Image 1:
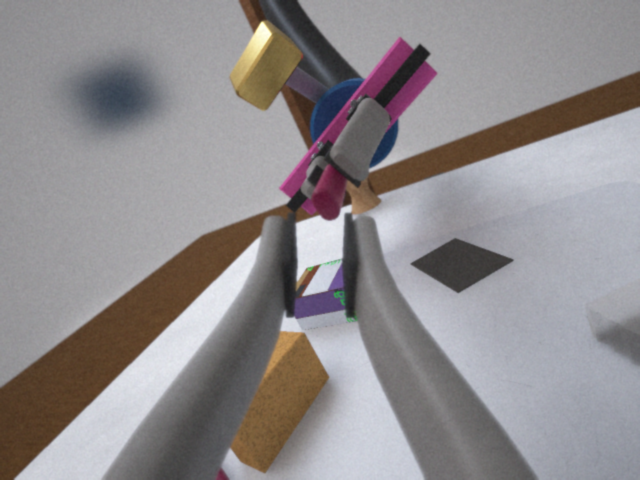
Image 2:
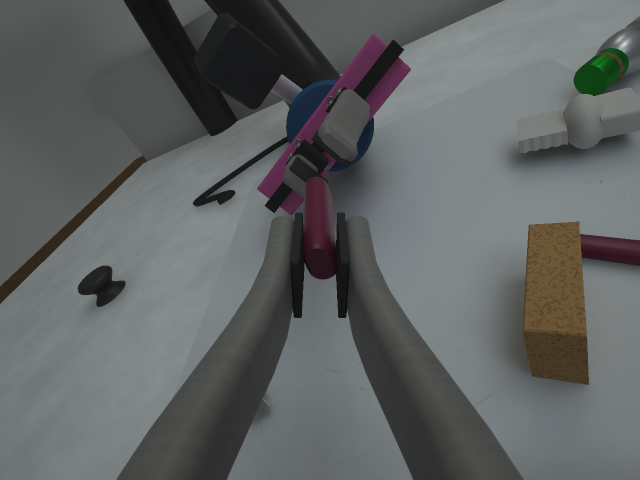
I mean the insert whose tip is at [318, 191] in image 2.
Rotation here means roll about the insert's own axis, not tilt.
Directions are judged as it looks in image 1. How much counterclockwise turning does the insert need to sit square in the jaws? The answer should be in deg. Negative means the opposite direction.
+19.1
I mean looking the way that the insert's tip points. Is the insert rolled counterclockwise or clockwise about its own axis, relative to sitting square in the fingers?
Counterclockwise
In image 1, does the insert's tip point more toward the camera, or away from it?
Toward
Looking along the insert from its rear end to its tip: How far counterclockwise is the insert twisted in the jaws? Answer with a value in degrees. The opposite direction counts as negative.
+19.1
